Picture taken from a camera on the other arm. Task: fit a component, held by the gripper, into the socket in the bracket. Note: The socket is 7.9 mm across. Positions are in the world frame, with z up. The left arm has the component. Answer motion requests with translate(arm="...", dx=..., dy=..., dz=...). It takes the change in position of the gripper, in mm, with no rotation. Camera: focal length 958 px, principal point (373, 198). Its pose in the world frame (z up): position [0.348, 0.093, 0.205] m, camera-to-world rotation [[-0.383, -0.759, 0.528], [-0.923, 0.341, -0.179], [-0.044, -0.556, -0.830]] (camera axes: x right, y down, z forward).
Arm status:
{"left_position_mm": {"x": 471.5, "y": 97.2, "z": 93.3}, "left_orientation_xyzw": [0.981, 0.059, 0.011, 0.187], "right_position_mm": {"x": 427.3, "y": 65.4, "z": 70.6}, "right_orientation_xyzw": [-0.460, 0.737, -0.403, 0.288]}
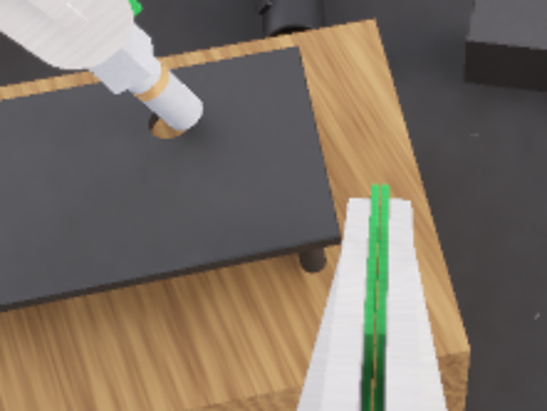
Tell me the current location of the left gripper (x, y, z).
{"x": 471.5, "y": 97.2, "z": 93.3}
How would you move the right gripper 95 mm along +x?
translate(arm="right", dx=95.0, dy=0.0, dz=0.0)
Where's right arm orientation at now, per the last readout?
[-0.460, 0.737, -0.403, 0.288]
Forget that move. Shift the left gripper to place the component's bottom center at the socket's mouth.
translate(arm="left", dx=1.7, dy=3.5, dz=-2.3)
